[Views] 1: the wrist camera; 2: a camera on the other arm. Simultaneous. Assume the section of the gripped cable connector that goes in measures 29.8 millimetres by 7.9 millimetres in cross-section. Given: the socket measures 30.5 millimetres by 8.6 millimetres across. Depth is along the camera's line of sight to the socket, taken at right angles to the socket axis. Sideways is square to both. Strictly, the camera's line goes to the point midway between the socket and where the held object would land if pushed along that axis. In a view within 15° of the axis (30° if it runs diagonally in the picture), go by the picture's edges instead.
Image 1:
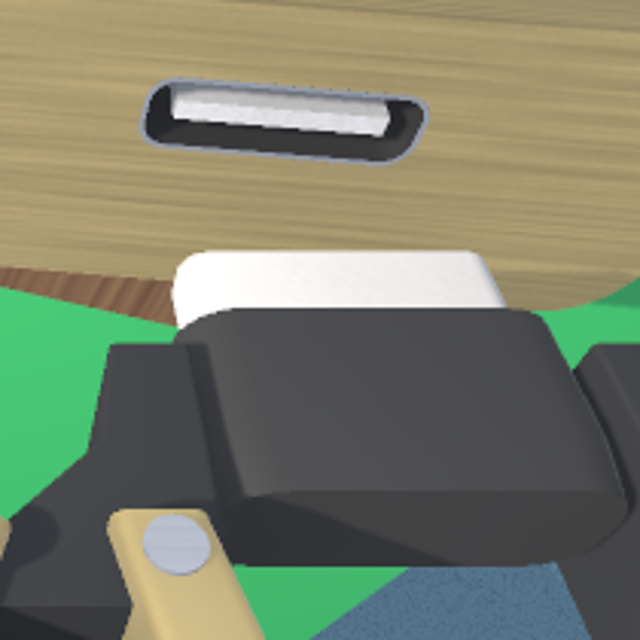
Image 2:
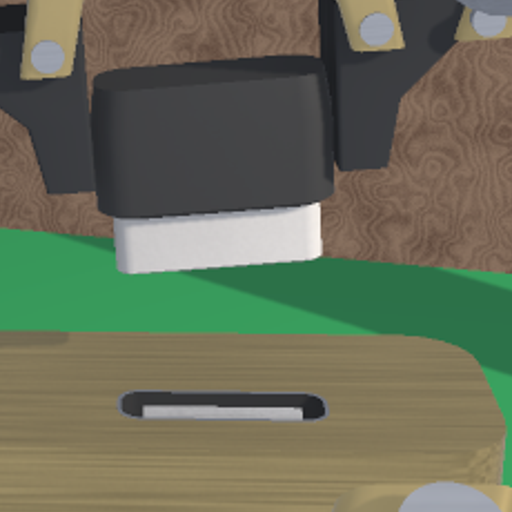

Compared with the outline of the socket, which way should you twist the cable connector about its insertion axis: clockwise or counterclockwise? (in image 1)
Twist it clockwise.

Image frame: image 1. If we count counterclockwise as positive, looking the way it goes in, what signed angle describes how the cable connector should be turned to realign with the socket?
-2°

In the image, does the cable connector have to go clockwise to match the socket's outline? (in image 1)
Yes.

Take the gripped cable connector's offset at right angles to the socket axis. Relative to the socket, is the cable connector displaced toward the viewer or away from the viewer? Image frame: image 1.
Away from the viewer

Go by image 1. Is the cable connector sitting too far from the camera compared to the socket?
Yes

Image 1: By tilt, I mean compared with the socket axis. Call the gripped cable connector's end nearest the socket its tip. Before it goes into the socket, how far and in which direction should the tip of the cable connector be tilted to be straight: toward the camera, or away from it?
2° away from the camera

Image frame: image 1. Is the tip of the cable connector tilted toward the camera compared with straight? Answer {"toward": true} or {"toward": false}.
{"toward": true}

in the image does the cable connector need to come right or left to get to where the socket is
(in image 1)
left

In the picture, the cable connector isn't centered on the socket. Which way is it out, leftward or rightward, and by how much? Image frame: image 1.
Rightward, 0.7 mm

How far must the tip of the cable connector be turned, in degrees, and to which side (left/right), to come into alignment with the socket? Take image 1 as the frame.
4 degrees, right

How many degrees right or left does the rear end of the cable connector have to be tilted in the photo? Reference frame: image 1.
4° left.

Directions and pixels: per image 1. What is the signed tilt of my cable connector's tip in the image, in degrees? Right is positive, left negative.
-4°
